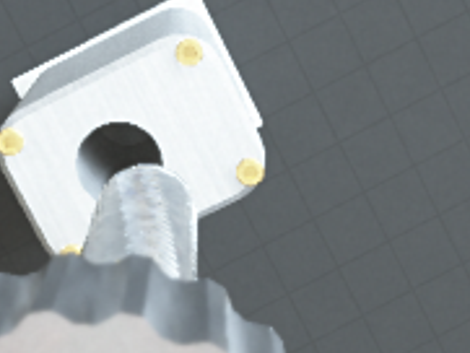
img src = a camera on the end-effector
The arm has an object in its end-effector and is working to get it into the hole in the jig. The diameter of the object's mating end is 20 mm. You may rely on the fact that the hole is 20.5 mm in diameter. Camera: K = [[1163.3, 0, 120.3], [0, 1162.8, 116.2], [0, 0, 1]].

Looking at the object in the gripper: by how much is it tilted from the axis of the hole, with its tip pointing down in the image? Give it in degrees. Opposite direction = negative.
0
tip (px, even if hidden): [146, 212]
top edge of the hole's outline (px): [119, 121]
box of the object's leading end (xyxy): [101, 167, 193, 256]
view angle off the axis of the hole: 13°
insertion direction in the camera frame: [0.04, -0.18, 0.98]
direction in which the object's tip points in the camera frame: [0.07, -0.18, 0.98]
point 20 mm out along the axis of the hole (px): [115, 185]

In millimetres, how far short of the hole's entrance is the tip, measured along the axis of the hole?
Can't tell exactly when looking along the axis: probably 35 to 63 mm. A look from the side would help.
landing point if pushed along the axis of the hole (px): [149, 163]
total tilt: 2°
